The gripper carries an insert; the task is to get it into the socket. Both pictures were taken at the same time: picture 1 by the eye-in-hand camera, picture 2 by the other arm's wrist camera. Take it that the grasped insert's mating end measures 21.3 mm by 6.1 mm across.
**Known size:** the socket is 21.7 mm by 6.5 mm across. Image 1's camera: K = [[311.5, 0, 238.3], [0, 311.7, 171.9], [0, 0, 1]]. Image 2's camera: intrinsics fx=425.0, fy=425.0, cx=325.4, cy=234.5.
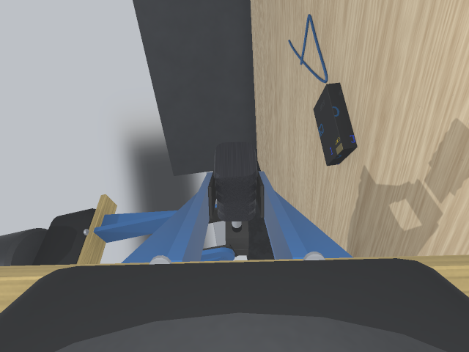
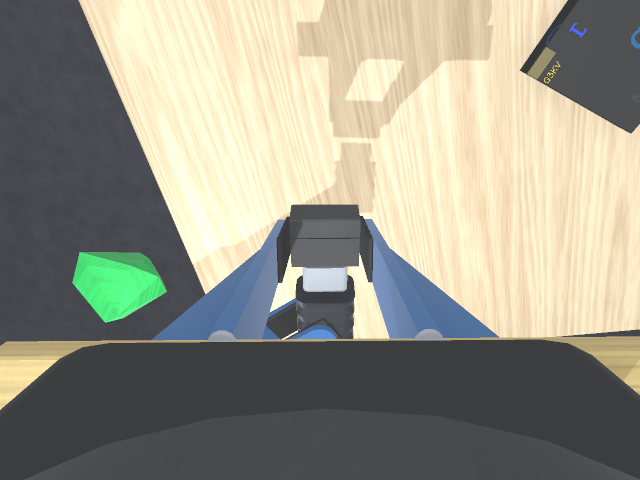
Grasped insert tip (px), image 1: (236, 215)
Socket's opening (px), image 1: (236, 218)
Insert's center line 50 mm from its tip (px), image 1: (235, 162)
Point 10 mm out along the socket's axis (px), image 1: (236, 209)
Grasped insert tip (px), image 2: (324, 264)
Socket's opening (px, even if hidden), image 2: (325, 257)
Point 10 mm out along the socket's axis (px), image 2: (325, 274)
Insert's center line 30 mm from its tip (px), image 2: (325, 313)
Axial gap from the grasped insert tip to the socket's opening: 4.1 mm
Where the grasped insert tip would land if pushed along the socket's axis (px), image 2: (324, 257)
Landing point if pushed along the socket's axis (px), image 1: (236, 218)
